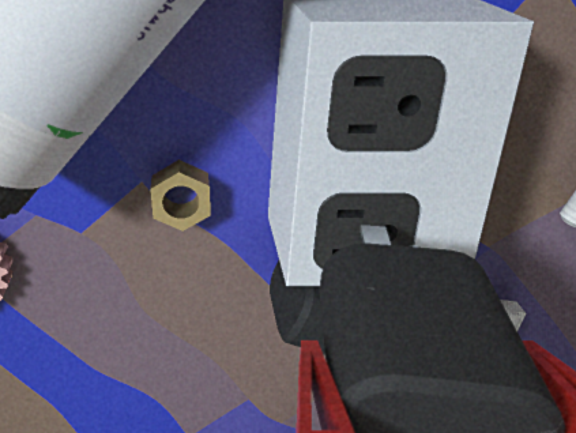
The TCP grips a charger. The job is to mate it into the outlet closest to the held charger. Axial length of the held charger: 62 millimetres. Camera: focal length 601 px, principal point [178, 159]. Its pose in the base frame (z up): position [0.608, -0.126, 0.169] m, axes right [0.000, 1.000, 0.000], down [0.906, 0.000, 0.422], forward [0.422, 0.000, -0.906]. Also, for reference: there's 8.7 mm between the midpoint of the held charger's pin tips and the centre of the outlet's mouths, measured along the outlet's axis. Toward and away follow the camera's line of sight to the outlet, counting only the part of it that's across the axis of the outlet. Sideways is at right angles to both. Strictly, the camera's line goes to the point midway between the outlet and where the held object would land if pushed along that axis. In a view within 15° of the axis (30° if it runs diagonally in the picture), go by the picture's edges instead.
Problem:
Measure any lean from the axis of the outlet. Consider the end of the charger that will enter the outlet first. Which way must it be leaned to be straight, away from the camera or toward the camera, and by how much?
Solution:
Toward the camera, 6°

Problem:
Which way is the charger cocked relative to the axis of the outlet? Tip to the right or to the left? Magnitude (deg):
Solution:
7° right

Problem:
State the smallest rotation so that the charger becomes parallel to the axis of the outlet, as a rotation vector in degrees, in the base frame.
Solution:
[-9, 1, 0]

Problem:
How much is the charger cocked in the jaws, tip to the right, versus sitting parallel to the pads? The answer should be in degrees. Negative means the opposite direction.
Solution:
9
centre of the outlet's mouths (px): [366, 233]
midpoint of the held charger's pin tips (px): [389, 249]
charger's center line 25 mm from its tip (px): [406, 308]
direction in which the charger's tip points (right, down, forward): [0.16, -0.40, 0.90]
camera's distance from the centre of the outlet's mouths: 17.7 cm
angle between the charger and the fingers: 9°
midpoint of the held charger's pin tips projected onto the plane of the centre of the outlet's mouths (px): [379, 232]
